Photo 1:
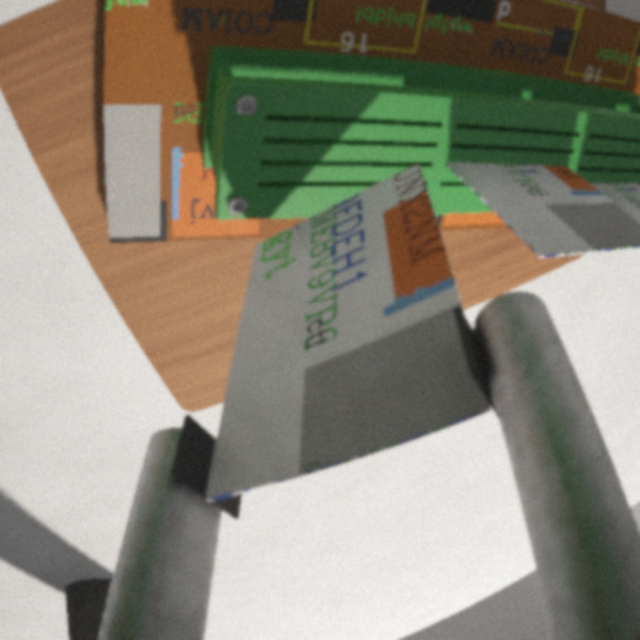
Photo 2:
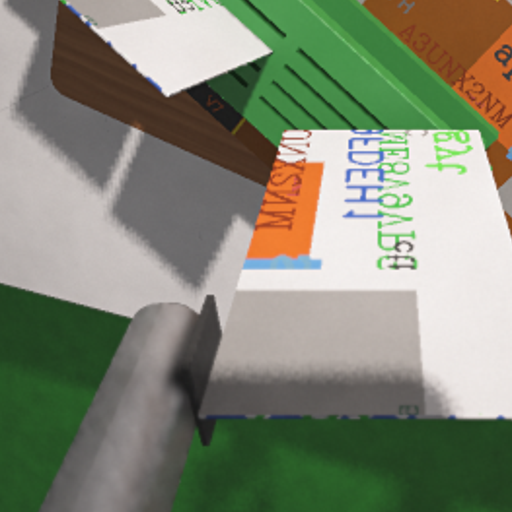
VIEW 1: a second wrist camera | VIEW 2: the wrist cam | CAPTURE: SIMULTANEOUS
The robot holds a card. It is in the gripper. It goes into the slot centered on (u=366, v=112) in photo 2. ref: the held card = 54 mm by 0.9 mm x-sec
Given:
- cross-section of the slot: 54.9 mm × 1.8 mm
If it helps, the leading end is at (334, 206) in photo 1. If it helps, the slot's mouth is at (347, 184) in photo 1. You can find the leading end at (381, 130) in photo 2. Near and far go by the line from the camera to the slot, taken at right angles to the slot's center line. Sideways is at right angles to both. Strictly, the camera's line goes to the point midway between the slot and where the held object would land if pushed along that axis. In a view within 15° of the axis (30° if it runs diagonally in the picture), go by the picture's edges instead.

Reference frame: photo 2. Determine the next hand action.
Swing the card's back end 14° left and 11° toward the top of the picture, pivoting on its leading end. Roll it 39° clockwise, as seen from its back end. Shift the card 6.7 mm left and 2.3 mm toward the top of the picture. Then push it straight in.
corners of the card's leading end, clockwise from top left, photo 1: (259, 242), (413, 164), (415, 167), (261, 244)
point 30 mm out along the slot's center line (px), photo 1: (385, 238)
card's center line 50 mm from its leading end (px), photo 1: (334, 322)
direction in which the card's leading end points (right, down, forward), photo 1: [0.00, -0.50, 0.86]
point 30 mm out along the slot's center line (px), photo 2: (333, 146)
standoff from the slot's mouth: 8.5 mm
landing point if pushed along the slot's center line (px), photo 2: (388, 121)
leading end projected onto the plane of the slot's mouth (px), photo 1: (325, 191)

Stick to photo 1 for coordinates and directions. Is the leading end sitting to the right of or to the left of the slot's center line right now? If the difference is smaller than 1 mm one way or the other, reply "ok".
left
